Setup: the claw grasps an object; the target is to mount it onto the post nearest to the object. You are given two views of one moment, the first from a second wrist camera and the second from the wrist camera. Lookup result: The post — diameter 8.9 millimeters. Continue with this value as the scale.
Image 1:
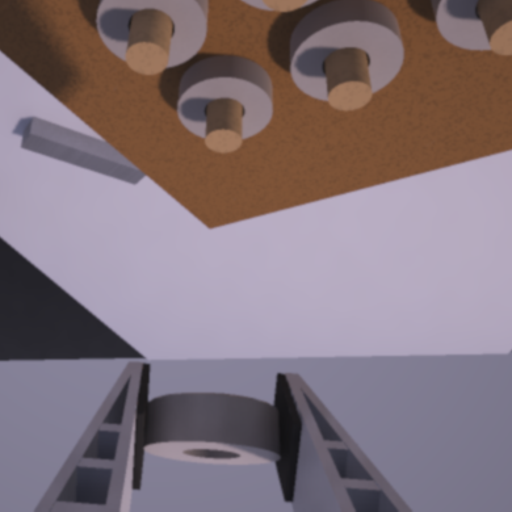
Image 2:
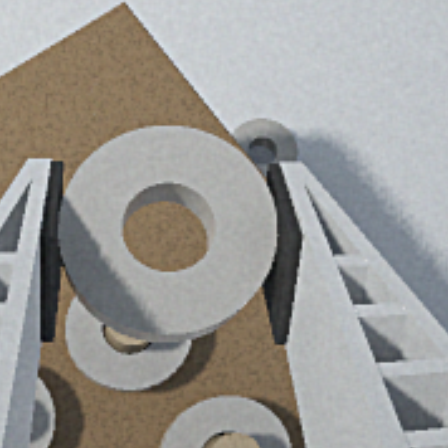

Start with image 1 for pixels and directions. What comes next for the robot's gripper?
It's lined up and straight, so slide it straight on.
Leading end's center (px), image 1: (212, 408)
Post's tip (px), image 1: (223, 141)
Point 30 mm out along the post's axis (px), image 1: (219, 252)
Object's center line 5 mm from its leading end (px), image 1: (211, 437)
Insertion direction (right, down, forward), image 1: [0.09, -0.84, 0.54]
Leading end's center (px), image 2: (164, 243)
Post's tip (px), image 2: (132, 321)
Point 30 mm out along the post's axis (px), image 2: (144, 292)
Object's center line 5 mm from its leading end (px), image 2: (167, 232)
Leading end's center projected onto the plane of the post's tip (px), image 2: (133, 319)
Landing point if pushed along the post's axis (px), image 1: (222, 142)
